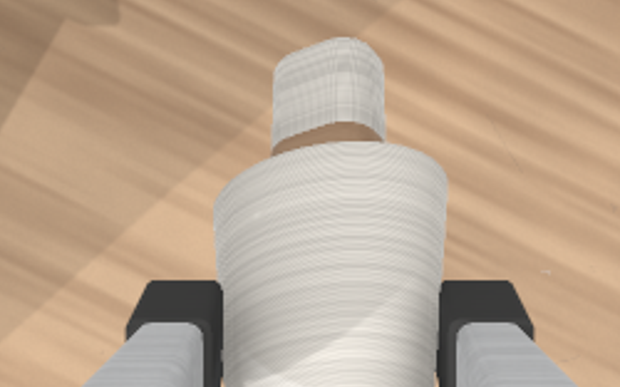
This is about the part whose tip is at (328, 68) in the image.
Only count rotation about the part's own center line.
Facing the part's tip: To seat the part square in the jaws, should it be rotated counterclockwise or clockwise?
Counterclockwise
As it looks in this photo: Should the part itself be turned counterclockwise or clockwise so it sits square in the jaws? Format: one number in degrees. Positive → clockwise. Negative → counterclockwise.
29
